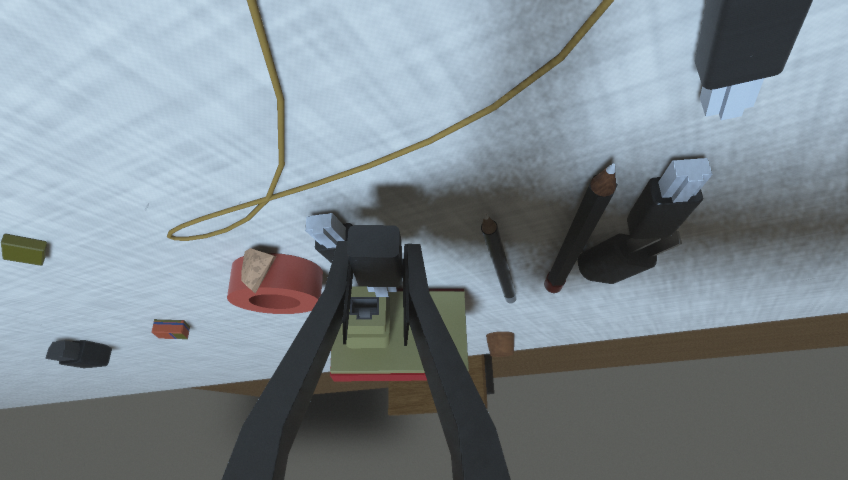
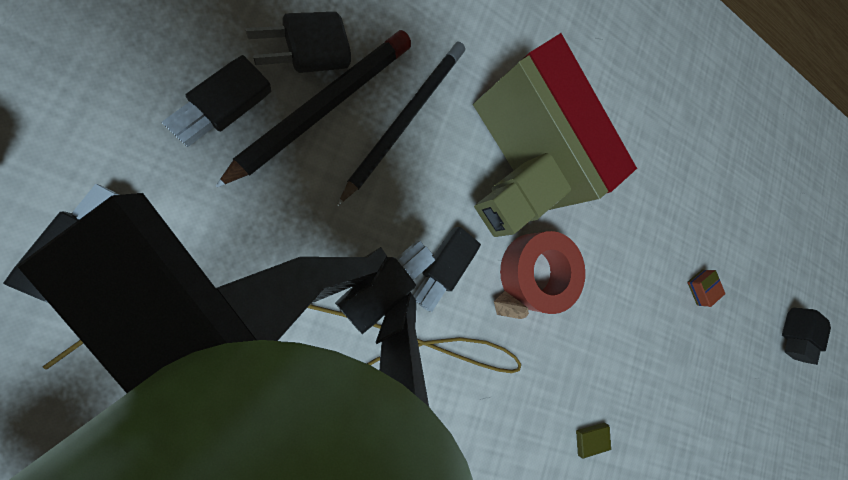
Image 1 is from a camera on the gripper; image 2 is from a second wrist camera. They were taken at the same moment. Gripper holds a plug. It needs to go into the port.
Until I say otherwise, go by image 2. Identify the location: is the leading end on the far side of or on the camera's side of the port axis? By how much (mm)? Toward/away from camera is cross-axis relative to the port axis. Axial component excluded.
camera's side, 4.8 mm
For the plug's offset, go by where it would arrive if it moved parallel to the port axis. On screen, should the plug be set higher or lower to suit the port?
lower
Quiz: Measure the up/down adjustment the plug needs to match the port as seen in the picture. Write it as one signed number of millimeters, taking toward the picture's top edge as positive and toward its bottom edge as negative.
-8.8 mm
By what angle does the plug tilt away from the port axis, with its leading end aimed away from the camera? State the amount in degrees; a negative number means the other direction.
1
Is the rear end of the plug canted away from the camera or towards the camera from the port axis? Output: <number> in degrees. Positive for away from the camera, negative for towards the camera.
-1
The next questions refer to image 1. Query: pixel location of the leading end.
(382, 284)
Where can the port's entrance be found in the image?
(364, 305)
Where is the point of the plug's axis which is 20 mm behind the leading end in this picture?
(379, 268)
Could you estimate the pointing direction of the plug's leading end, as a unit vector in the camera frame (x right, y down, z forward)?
[-0.01, 0.38, 0.92]
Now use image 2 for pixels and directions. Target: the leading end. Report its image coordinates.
(425, 250)
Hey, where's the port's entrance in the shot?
(493, 219)
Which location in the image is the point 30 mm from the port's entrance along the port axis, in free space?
(451, 253)
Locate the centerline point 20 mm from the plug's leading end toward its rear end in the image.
(394, 278)
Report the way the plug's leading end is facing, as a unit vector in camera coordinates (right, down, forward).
[0.72, -0.62, 0.32]
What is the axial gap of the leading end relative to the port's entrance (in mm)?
41.1 mm
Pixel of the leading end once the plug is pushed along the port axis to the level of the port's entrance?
(486, 203)
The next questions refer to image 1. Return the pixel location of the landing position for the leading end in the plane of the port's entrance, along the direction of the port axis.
(383, 311)
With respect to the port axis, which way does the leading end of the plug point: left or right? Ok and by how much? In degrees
right, 3°
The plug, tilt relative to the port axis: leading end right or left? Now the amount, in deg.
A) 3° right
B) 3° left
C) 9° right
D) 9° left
A
